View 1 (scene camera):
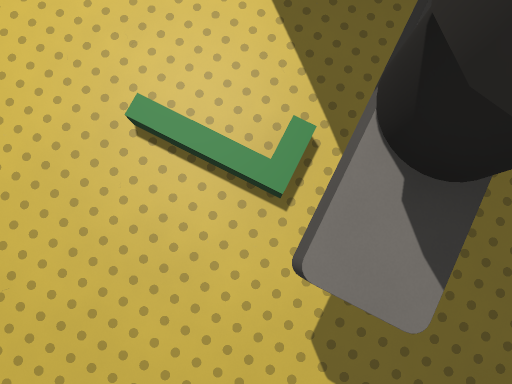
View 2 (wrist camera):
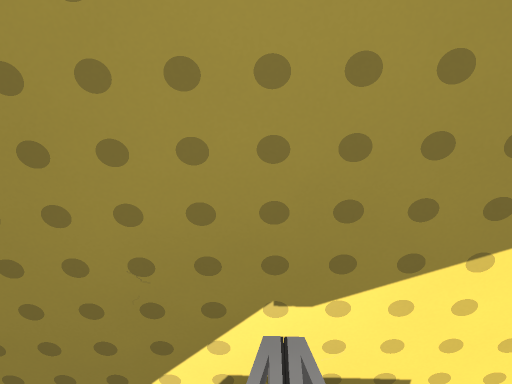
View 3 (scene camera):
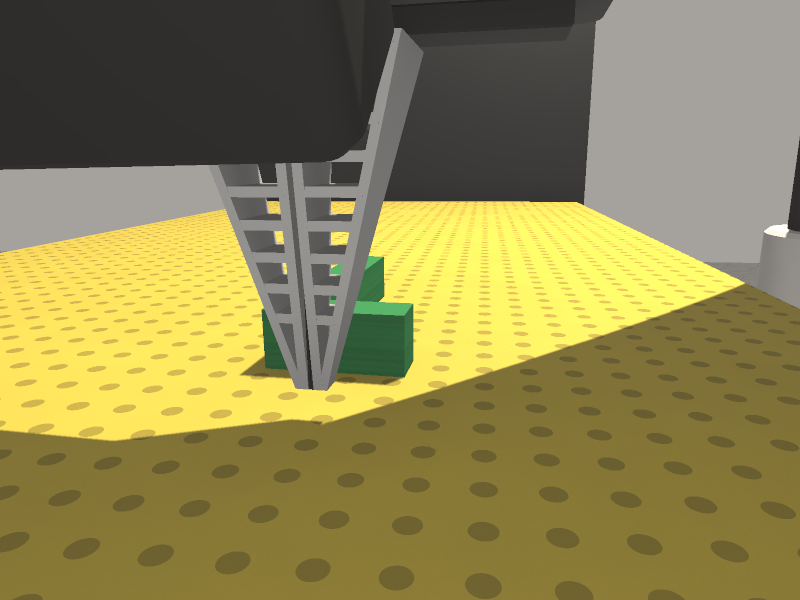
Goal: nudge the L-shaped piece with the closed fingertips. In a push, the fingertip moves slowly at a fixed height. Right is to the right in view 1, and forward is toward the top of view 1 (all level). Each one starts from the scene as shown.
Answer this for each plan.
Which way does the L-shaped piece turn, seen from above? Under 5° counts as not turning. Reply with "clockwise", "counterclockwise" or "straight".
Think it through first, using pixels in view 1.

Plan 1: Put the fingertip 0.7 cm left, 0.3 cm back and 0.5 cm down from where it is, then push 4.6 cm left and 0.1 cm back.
Center of mass: (228, 146)
Path: (339, 184) to (269, 186)
Looking along the push, its line passes 2.6 cm left of the center of mass.
Pushing on the left turns it clockwise.
Answer: clockwise

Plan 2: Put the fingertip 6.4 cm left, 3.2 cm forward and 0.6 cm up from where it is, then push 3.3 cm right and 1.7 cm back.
Center of mass: (228, 146)
Path: (252, 128) to (304, 154)
Looking along the push, its line passes 1.7 cm left of the center of mass.
Pushing on the left turns it clockwise.
Answer: clockwise

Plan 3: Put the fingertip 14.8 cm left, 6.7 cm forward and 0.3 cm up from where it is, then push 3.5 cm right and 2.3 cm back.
Center of mass: (228, 146)
Path: (126, 78) to (177, 112)
The line of the push goes through the center of mass.
That leaves almost no lever to turn it.
Answer: straight

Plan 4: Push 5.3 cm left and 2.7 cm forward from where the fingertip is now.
Center of mass: (228, 146)
Path: (351, 179) to (269, 138)
Looking along the push, its line passes 1.7 cm right of the center of mass.
Pushing on the right turns it counterclockwise.
Answer: counterclockwise

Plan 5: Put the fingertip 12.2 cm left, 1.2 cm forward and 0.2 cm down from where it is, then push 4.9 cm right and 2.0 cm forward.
Center of mass: (228, 146)
Path: (165, 162) to (239, 132)
Looking along the push, its line passes 0.7 cm left of the center of mass.
Pushing on the left turns it clockwise.
Answer: clockwise
